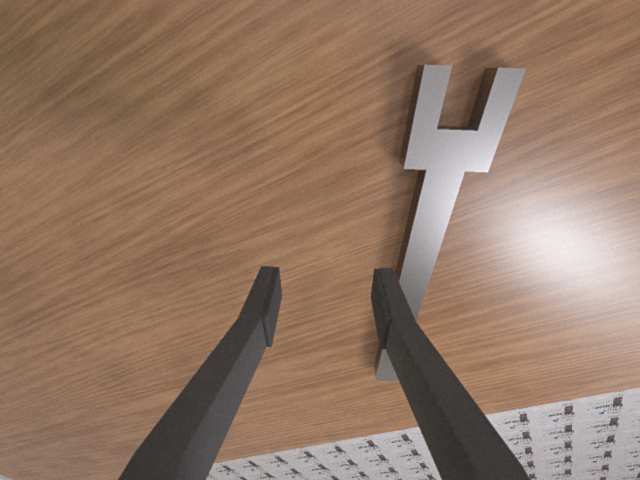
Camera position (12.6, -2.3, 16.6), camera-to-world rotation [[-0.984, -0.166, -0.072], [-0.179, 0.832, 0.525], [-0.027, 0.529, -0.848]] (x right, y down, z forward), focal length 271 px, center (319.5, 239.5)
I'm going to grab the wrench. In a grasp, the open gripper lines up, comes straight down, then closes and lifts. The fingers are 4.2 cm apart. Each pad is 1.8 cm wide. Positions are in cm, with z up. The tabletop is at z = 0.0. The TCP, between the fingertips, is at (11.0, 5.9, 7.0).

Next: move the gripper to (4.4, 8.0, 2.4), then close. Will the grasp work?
No

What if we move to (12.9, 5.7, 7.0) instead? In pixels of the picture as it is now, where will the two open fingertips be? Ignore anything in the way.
(242, 272) and (334, 274)

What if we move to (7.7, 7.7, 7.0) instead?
(342, 317) and (426, 319)

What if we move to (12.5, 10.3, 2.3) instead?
(264, 281) and (325, 282)

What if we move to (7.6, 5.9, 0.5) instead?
(346, 226) and (409, 226)

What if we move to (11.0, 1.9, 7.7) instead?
(289, 210) and (406, 211)

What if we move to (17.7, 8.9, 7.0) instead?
(144, 305) and (226, 306)

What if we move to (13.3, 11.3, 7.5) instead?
(227, 356) and (304, 358)

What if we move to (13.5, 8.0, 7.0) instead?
(227, 306) and (312, 307)
